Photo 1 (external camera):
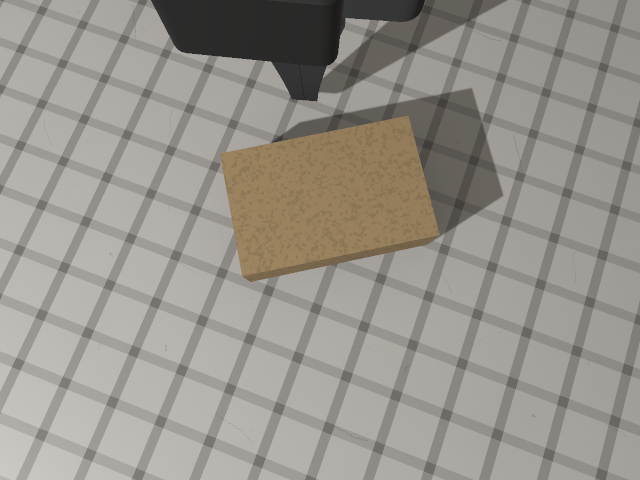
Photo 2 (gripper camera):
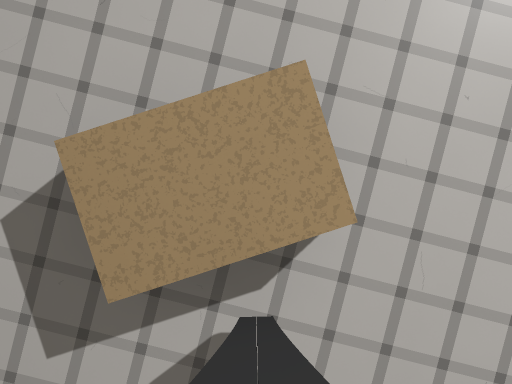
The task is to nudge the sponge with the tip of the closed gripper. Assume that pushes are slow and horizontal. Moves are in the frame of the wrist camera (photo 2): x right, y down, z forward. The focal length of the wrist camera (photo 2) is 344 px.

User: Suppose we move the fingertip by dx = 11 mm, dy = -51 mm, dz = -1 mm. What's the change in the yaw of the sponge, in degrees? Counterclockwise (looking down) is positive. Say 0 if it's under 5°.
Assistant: 21
